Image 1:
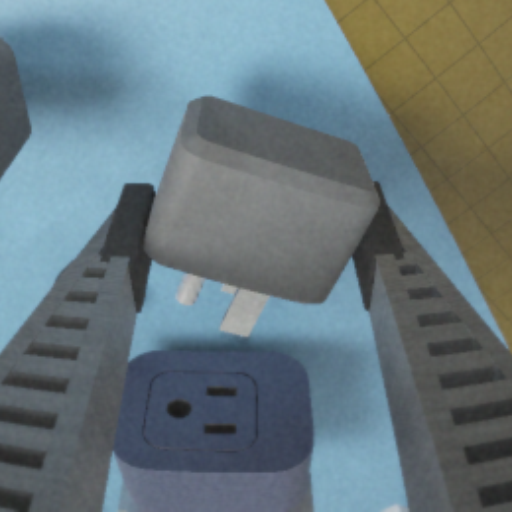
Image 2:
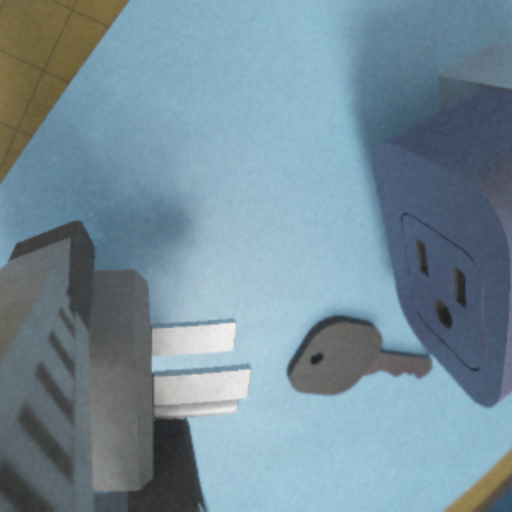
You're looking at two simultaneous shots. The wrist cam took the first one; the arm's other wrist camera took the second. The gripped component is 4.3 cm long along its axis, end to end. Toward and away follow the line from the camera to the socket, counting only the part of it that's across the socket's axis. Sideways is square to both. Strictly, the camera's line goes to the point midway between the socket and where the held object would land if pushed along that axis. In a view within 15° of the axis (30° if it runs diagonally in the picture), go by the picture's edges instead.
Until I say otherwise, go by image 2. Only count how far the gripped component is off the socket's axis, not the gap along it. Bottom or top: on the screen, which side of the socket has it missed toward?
top
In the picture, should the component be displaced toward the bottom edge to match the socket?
Yes
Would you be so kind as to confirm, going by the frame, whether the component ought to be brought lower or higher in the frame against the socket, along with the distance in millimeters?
Lower, 3.1 mm
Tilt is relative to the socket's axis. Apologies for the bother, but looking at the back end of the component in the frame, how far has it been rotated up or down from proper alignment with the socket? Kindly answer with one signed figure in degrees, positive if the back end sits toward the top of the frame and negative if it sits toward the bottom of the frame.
+16.1°
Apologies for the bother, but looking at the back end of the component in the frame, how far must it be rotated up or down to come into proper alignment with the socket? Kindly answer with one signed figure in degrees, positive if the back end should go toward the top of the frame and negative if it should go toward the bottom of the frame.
-16.1°
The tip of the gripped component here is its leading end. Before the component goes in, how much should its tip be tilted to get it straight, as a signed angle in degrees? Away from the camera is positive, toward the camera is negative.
-13.5°
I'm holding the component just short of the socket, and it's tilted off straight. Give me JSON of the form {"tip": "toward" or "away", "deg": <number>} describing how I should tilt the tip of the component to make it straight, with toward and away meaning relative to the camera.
{"tip": "toward", "deg": 13.5}
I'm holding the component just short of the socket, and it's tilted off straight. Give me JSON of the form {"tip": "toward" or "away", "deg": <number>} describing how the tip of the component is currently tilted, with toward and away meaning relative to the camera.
{"tip": "away", "deg": 13.5}
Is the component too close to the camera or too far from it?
Too close
